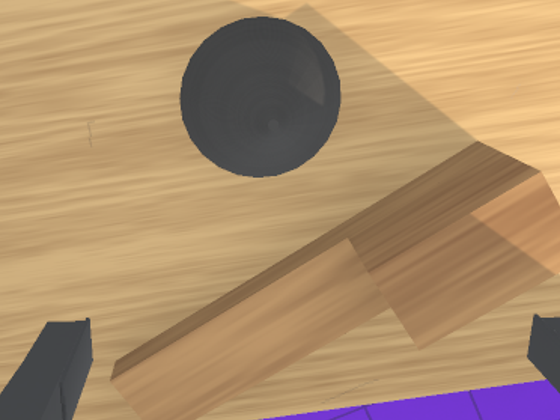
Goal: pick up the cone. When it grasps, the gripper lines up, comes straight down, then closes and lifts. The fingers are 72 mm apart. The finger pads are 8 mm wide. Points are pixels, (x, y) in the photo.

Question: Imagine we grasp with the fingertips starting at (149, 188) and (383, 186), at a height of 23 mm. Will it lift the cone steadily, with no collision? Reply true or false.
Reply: false
